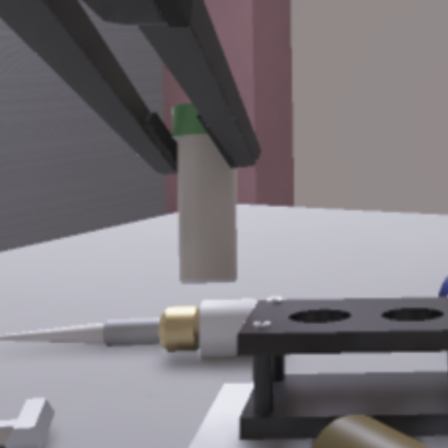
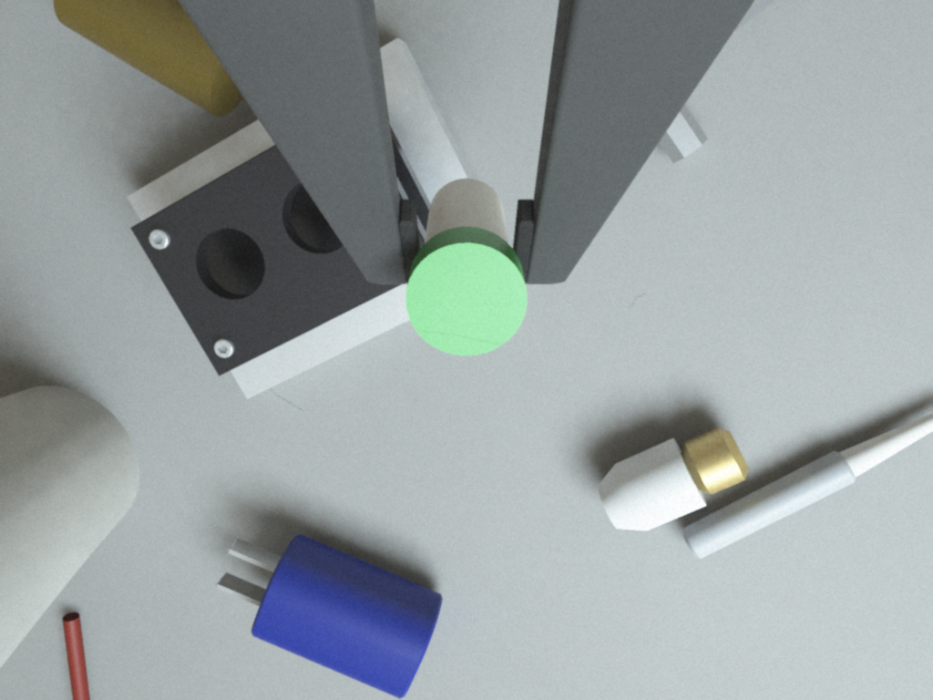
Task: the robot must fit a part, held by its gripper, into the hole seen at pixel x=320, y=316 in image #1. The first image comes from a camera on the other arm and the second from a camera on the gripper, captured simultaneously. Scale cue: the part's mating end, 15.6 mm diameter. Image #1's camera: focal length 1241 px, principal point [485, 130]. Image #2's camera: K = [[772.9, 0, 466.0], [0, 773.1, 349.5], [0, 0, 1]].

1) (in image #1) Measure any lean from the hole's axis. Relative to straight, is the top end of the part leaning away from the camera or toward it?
It leans 12.2 degrees away from the camera.
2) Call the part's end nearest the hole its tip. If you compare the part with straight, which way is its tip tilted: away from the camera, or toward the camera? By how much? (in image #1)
Toward the camera, 12.2 degrees
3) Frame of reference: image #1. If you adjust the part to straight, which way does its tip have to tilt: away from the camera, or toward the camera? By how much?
Away from the camera, 12.2 degrees
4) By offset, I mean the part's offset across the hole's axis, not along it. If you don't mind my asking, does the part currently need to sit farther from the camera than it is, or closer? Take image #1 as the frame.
closer
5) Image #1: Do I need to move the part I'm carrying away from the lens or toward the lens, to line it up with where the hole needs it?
I need to move it toward the lens.
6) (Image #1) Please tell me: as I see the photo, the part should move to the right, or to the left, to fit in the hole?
To the right
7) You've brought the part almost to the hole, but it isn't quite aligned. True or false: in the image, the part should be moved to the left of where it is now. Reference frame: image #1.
False
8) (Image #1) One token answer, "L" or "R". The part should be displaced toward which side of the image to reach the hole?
R
